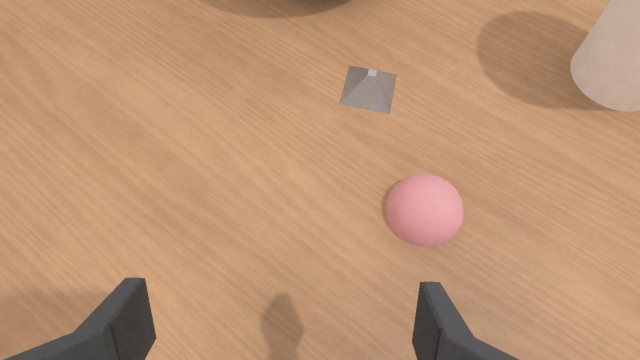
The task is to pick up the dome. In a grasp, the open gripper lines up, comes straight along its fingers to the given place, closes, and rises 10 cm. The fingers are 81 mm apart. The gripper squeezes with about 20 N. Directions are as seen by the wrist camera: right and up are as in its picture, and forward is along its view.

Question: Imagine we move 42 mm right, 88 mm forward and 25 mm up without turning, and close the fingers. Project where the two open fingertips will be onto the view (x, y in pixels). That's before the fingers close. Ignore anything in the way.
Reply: (302, 205) and (450, 207)

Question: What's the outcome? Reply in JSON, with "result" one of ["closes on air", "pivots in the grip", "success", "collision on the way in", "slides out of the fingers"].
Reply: {"result": "collision on the way in"}
